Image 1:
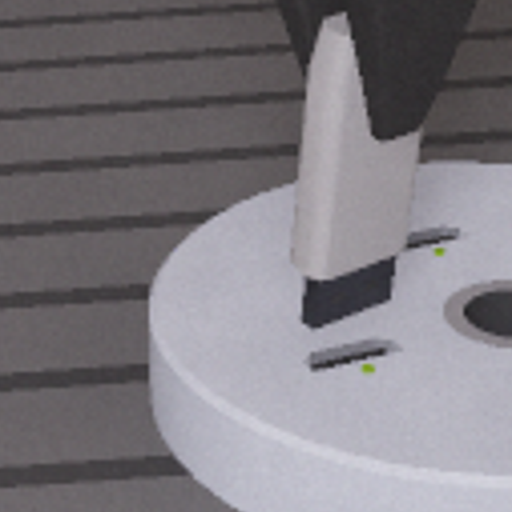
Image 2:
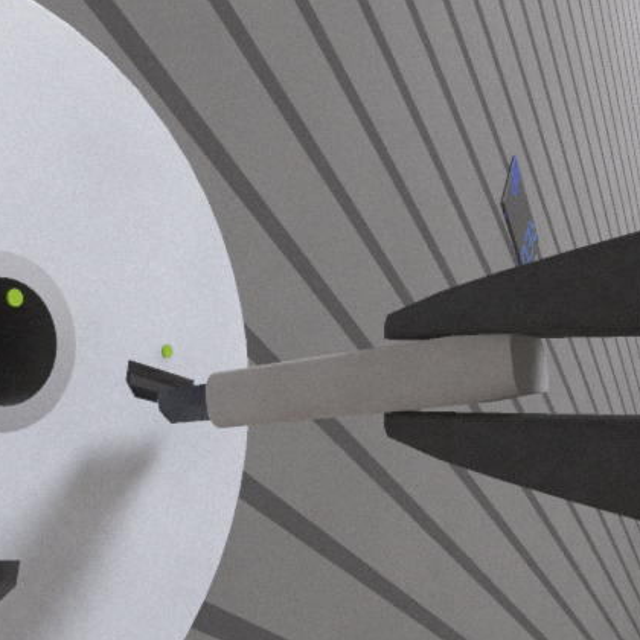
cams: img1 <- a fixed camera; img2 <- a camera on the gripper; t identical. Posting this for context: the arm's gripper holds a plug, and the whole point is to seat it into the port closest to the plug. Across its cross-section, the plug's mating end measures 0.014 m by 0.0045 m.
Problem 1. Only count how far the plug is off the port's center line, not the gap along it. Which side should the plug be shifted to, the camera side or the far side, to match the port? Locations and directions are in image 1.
The camera side, 2.2 mm.
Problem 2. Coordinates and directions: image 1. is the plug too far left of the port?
yes
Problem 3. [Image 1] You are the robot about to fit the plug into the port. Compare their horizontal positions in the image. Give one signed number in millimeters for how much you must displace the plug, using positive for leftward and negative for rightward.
-1.4 mm
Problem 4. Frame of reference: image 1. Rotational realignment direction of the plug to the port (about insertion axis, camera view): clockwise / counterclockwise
clockwise
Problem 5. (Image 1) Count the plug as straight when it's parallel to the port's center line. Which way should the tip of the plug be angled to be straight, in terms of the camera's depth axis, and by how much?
Toward the camera, 6°
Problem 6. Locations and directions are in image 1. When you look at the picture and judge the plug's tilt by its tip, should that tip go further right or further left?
The tip should go further right.
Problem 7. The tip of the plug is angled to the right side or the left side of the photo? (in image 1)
It is angled to the left side.
